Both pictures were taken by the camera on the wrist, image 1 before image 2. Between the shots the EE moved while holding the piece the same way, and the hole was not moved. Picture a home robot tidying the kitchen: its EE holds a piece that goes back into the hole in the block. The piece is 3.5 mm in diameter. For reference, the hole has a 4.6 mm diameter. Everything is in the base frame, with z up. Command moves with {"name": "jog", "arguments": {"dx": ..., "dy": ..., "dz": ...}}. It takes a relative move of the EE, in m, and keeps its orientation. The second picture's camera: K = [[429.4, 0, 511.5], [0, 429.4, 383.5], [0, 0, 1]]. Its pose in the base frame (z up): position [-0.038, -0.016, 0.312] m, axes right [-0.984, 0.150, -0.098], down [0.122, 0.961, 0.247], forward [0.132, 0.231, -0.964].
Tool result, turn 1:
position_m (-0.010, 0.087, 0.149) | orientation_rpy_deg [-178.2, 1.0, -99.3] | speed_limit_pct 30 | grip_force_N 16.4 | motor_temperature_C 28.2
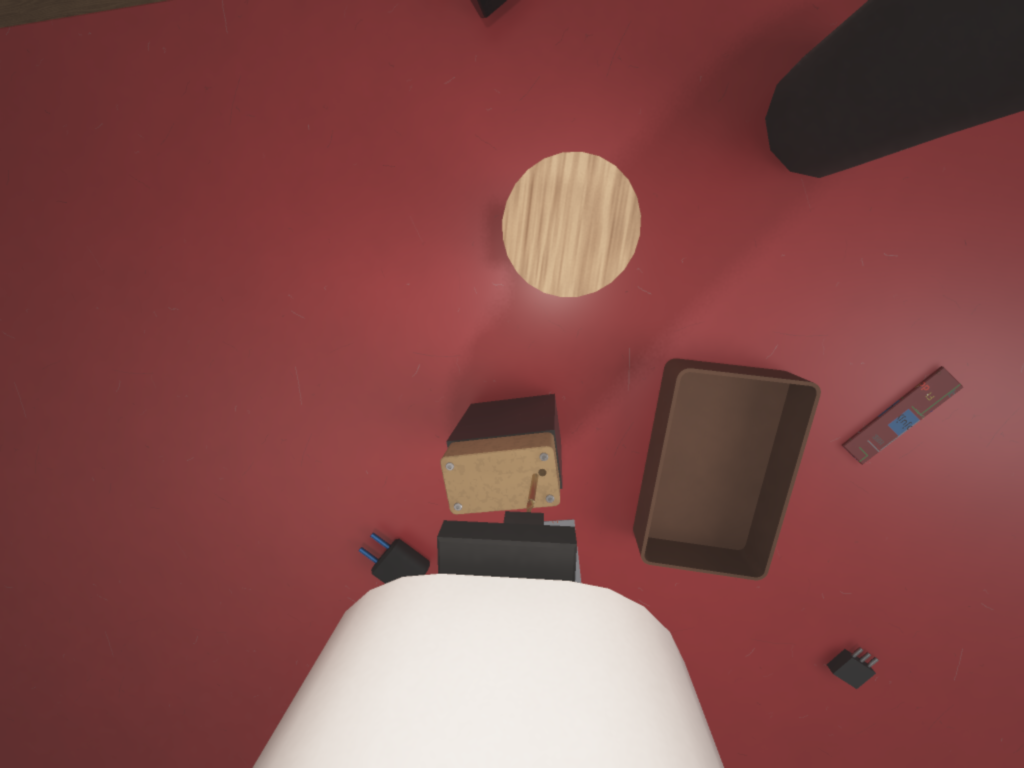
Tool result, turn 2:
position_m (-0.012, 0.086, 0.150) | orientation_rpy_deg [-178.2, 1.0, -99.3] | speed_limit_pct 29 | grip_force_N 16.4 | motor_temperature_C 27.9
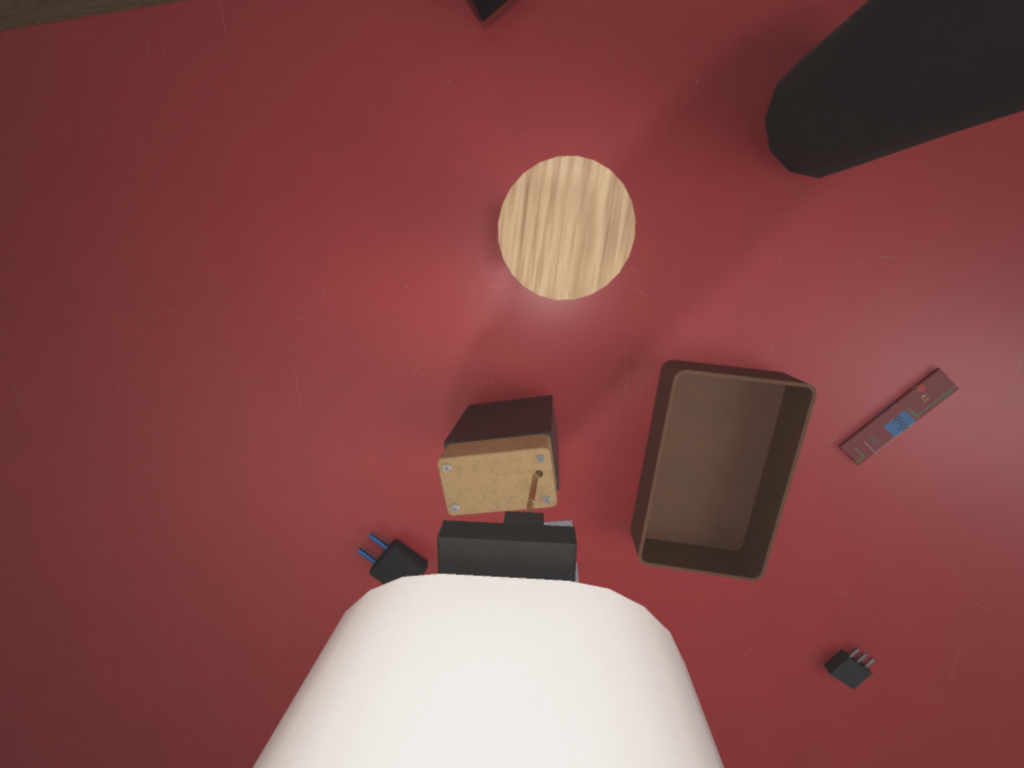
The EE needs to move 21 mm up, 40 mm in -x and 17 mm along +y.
{"name": "jog", "arguments": {"dx": -0.040, "dy": 0.017, "dz": 0.021}}
